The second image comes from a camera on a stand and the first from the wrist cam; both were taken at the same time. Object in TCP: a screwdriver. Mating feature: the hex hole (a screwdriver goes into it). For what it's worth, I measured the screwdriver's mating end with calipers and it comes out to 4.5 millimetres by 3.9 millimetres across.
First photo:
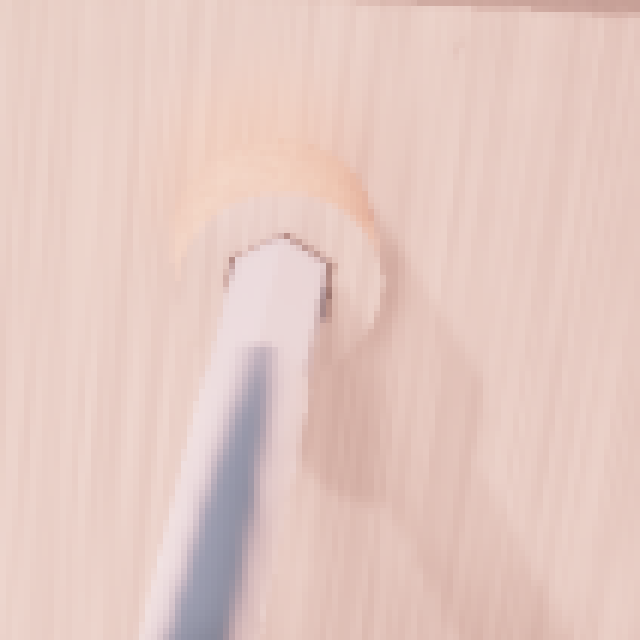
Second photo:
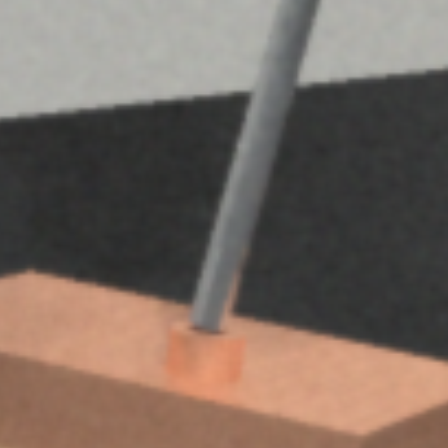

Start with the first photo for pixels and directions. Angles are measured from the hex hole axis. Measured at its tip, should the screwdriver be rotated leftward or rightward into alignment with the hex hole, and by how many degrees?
Leftward, 8.9°

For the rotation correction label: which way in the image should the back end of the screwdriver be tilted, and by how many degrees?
Right, 8.9°

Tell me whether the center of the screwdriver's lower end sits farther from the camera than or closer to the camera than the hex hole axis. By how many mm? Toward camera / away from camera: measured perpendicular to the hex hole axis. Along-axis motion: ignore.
Closer, 0.5 mm

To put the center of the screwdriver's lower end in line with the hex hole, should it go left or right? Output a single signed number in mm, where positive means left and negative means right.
0.1

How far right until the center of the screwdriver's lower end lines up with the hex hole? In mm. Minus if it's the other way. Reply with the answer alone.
-0.1

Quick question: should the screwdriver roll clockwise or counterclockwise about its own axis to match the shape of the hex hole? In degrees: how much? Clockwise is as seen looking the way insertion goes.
Clockwise, 3.1°

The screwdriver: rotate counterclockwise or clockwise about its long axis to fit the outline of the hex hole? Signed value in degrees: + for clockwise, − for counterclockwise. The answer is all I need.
3.1
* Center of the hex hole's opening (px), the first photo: (279, 288)
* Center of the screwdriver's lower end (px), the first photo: (280, 281)
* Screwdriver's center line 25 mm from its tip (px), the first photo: (214, 574)
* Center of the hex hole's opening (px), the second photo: (208, 329)
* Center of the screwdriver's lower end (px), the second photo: (206, 326)
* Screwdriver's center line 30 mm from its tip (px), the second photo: (275, 84)
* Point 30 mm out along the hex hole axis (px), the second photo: (238, 78)
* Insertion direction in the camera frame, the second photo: [-0.12, 0.97, 0.20]
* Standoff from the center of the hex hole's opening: 0.4 mm
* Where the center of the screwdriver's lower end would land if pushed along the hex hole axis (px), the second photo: (206, 330)
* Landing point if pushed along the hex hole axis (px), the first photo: (280, 276)
